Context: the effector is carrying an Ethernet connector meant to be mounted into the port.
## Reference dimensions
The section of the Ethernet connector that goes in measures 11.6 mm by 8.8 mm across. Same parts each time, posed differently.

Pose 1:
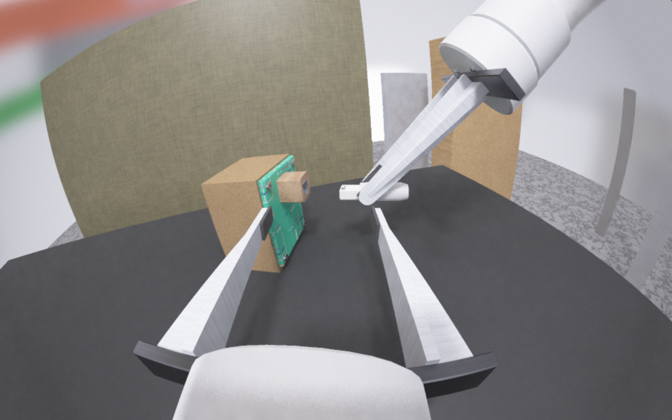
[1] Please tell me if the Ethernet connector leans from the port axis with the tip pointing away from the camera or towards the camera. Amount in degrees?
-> 0.0°
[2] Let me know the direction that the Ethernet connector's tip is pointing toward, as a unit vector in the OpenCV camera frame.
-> [-0.98, 0.00, 0.21]

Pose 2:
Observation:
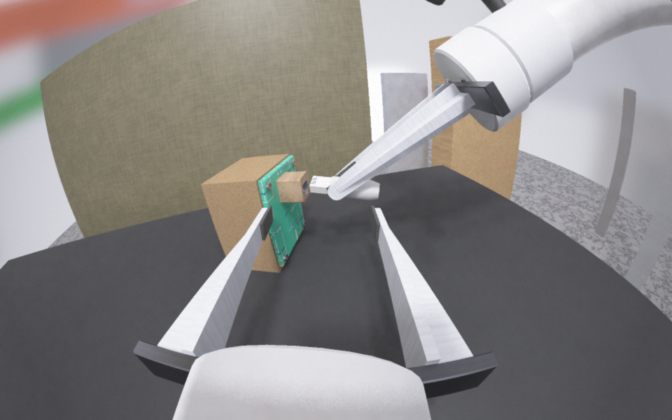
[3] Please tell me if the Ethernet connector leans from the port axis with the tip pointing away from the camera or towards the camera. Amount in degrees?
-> towards, 2.3°
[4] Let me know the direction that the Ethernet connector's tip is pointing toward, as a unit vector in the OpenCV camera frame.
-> [-0.98, -0.12, 0.15]

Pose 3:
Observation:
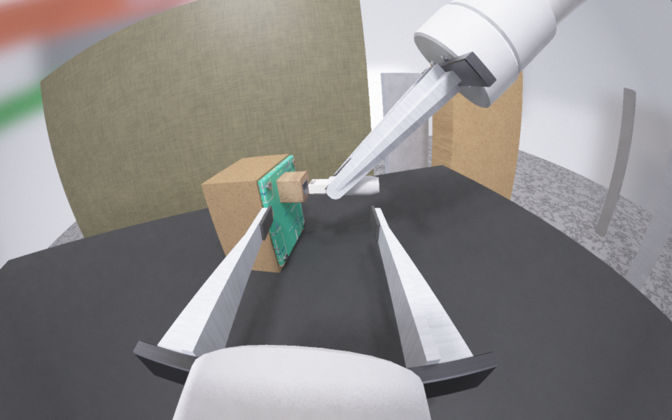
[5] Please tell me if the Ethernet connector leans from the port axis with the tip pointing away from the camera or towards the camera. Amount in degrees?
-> 0.0°
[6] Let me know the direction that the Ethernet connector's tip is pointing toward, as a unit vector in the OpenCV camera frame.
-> [-0.98, 0.00, 0.21]

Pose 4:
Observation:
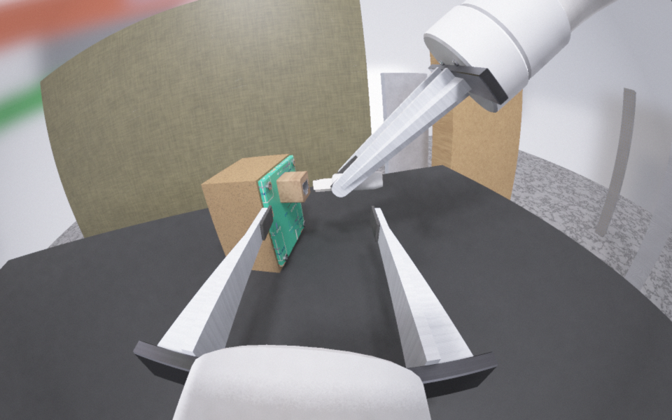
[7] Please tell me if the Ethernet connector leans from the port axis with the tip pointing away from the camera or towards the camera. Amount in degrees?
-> away, 1.4°
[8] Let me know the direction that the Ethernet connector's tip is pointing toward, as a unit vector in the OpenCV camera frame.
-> [-0.97, 0.05, 0.23]
